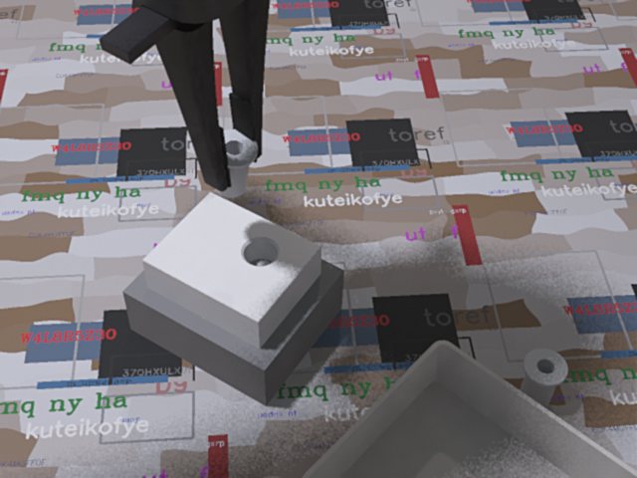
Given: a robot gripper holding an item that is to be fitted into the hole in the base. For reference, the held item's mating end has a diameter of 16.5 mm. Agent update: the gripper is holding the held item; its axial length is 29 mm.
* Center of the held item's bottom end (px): (230, 184)
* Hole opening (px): (260, 251)
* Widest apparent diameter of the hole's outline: 35 px
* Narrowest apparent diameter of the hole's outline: 26 px
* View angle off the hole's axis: 41°
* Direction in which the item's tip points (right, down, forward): [-0.13, 0.53, 0.84]
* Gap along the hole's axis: 37.3 mm
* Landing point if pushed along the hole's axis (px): (234, 233)
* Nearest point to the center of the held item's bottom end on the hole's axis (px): (258, 202)

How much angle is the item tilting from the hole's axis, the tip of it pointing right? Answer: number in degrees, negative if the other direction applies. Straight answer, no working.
-6

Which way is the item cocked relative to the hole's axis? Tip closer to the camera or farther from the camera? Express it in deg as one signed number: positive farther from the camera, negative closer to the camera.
9

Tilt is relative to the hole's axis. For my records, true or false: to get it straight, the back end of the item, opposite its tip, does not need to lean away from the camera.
False

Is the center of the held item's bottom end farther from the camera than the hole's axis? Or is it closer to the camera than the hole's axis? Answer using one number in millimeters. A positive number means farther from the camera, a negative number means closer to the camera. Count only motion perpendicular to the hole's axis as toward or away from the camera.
13.6

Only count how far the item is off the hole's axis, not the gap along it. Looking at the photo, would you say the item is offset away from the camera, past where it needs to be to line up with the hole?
Yes
